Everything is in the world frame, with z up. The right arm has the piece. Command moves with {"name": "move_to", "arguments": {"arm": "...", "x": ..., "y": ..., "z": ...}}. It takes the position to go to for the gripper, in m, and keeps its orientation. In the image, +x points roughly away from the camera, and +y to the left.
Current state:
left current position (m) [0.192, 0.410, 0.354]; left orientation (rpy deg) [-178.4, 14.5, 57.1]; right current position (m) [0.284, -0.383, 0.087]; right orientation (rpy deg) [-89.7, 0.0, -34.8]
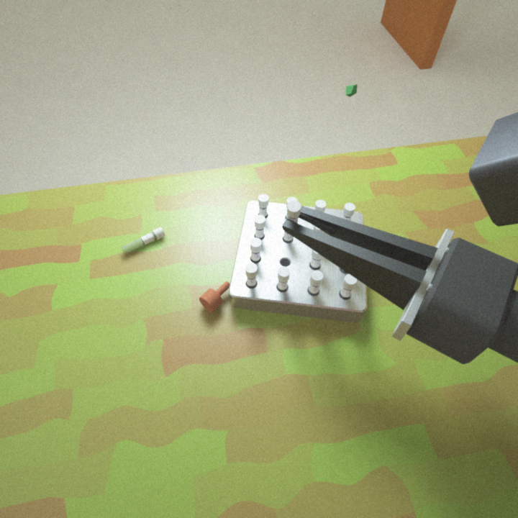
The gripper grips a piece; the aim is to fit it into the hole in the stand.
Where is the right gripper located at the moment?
[0.284, -0.383, 0.087]
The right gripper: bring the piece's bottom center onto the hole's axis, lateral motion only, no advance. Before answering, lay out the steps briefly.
Now at [0.284, -0.383, 0.087]
Move by [0.002, 0.003, 0.000]
x: 0.284 + 0.002 = 0.286
y: -0.383 + 0.003 = -0.380
z: 0.087 + 0.000 = 0.087
Answer: {"name": "move_to", "arguments": {"arm": "right", "x": 0.286, "y": -0.380, "z": 0.087}}
